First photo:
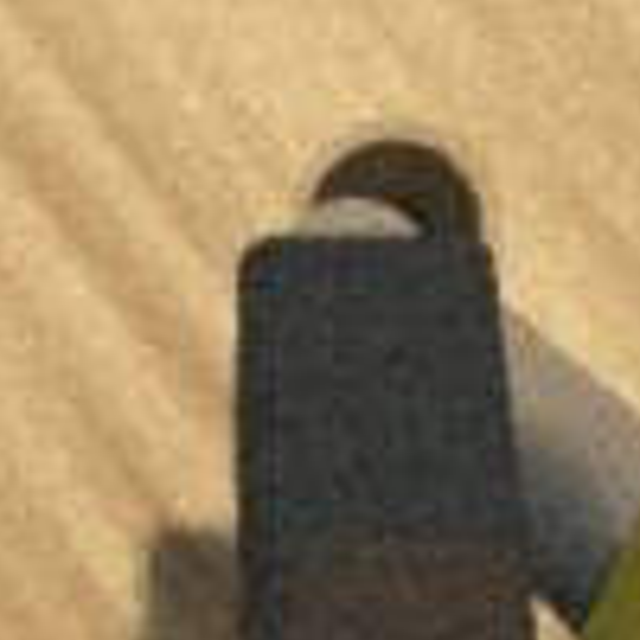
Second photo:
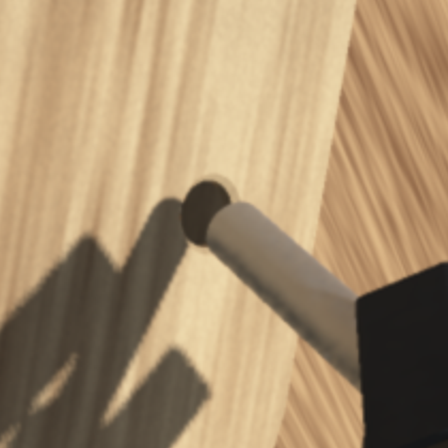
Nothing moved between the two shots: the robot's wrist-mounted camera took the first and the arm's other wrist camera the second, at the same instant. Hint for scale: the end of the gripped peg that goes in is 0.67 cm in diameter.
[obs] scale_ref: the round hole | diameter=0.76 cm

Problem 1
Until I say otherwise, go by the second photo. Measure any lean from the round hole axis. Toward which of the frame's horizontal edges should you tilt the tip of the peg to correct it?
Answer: Toward the bottom edge

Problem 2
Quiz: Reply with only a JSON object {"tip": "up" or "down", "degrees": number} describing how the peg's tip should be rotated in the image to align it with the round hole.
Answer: {"tip": "down", "degrees": 21}

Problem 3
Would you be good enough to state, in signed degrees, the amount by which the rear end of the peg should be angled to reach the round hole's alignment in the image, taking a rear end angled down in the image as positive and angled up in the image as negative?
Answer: -21°

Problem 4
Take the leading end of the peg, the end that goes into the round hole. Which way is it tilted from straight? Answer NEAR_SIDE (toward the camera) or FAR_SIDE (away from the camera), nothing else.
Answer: FAR_SIDE

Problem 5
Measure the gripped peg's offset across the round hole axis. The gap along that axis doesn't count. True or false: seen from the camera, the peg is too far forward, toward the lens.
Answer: True

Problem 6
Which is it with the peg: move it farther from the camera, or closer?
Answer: Move it farther from the camera, 4.4 mm.

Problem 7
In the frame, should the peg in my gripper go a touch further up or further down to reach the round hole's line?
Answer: up

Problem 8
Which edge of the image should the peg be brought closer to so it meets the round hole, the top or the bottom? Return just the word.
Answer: top
